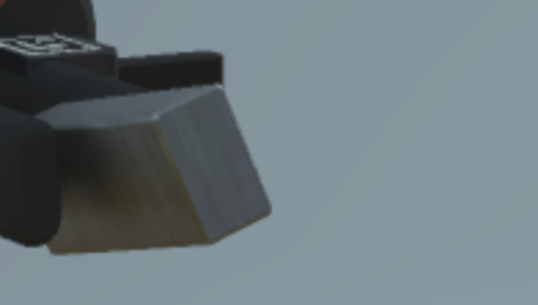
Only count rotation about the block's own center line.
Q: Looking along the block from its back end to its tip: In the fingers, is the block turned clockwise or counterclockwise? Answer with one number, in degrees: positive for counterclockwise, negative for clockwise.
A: -16

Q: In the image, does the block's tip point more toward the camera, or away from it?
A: Toward

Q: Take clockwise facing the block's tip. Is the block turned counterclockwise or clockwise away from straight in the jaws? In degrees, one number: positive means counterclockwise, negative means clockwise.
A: +16

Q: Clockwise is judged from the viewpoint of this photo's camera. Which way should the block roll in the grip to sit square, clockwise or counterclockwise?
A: Clockwise
